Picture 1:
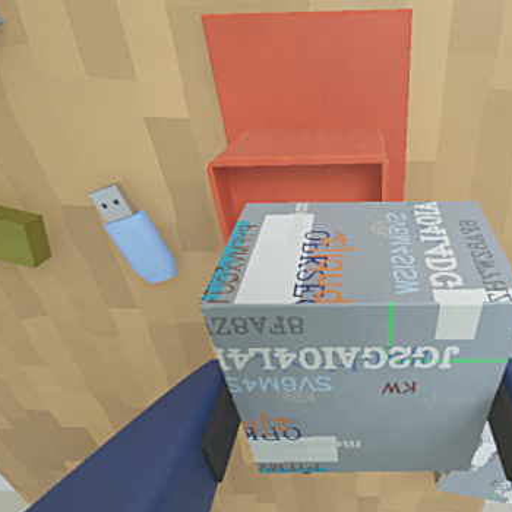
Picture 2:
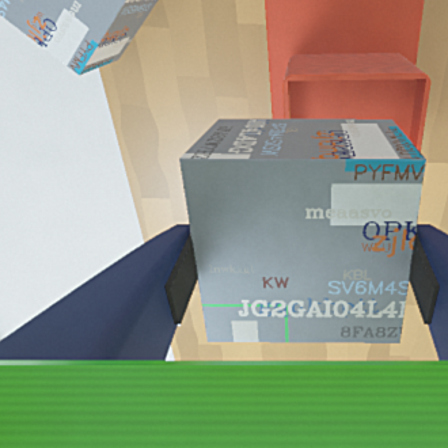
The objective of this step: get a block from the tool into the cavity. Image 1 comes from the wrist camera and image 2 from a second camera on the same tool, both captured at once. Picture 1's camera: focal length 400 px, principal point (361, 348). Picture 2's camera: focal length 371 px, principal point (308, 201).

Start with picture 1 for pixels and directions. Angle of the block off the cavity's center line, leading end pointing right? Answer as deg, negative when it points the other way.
-1
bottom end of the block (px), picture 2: (305, 197)
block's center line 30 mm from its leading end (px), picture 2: (303, 254)
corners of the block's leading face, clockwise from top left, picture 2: (219, 118), (391, 118), (377, 262), (234, 262)
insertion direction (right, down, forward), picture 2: [0.00, -0.51, 0.86]
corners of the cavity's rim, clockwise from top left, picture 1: (211, 166), (382, 162), (380, 308), (245, 310)
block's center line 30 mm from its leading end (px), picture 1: (363, 392)
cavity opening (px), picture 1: (306, 245)
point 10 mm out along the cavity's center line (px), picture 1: (302, 259)
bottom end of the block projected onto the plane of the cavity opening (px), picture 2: (306, 151)
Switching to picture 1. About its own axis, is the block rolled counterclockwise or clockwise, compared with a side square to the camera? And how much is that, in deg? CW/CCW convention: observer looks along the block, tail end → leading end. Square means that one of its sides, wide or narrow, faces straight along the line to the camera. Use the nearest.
0 degrees
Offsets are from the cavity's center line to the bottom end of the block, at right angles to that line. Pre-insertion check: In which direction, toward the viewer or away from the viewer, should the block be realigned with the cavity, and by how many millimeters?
Away from the viewer, 5.4 mm
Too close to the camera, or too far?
Too close.
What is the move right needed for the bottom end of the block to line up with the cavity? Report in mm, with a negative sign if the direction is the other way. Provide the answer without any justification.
-16.6
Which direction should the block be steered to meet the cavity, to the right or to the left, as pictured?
It should be steered to the left.
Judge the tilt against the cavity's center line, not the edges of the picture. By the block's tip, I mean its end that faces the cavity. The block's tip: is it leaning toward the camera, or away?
toward
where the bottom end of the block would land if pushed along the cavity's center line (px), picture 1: (362, 237)
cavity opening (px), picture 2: (353, 145)
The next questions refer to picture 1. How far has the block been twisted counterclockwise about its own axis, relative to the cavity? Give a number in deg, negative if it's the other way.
-1
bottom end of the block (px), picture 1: (362, 295)
